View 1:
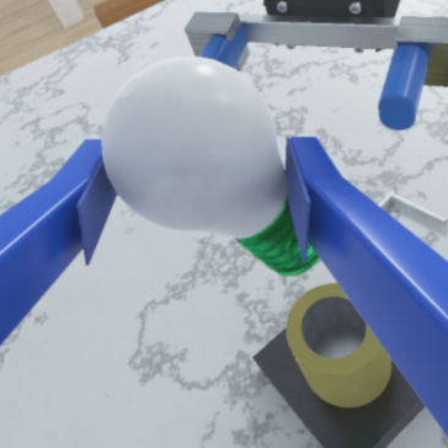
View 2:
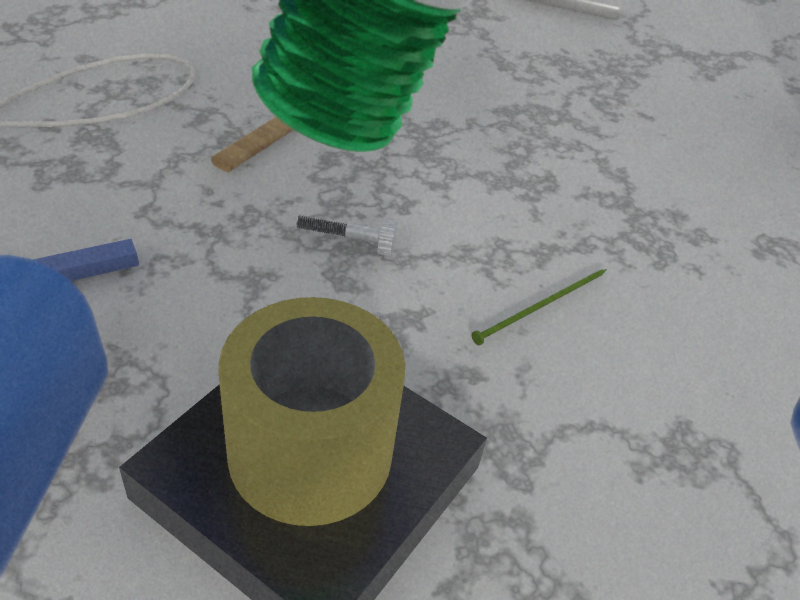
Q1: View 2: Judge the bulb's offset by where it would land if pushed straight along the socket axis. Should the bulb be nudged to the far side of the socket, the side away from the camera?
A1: No

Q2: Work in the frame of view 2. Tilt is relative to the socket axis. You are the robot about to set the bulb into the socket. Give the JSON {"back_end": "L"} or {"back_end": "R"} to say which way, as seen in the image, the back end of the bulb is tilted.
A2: {"back_end": "R"}

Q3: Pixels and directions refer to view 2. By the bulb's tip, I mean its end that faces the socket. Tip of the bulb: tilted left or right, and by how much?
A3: Left by 20°

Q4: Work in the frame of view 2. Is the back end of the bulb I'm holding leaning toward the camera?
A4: No.

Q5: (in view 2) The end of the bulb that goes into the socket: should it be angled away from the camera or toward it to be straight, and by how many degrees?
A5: Away from the camera, 4°

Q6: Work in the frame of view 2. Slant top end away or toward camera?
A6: toward
